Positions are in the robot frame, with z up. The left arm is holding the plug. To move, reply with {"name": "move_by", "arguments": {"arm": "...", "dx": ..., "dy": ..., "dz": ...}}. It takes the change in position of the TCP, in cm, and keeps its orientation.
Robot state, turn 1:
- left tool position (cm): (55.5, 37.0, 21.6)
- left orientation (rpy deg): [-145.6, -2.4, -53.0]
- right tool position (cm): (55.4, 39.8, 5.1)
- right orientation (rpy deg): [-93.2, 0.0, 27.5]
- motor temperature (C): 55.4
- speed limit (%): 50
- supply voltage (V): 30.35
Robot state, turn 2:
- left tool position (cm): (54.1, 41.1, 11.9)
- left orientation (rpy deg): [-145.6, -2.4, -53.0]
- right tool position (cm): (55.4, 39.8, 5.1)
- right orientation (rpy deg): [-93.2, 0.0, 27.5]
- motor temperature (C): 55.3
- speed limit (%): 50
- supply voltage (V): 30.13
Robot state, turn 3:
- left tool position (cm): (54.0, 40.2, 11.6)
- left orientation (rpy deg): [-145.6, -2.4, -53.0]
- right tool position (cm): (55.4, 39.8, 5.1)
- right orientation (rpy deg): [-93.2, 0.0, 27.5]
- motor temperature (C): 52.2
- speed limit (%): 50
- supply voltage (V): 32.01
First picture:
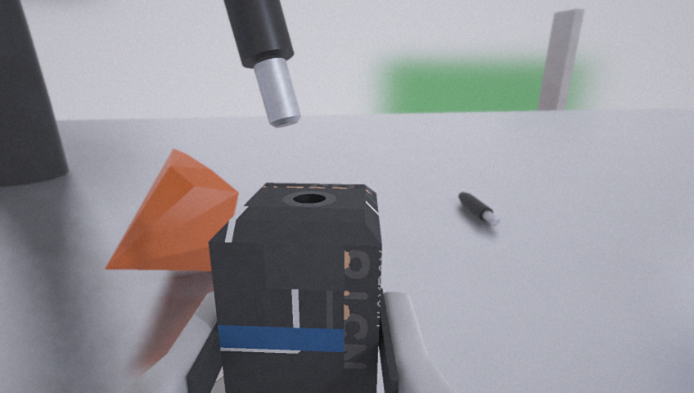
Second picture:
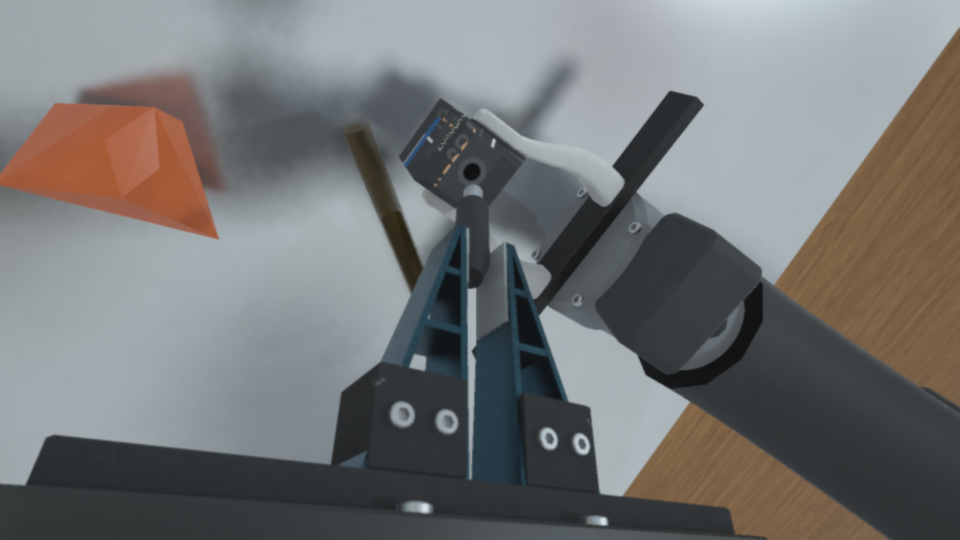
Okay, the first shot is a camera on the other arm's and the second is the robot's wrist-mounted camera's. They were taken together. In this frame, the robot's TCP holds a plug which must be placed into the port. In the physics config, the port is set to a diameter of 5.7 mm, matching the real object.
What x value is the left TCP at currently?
54.0 cm
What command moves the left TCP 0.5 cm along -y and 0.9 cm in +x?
{"name": "move_by", "arguments": {"arm": "left", "dx": 0.9, "dy": -0.5, "dz": 0.0}}
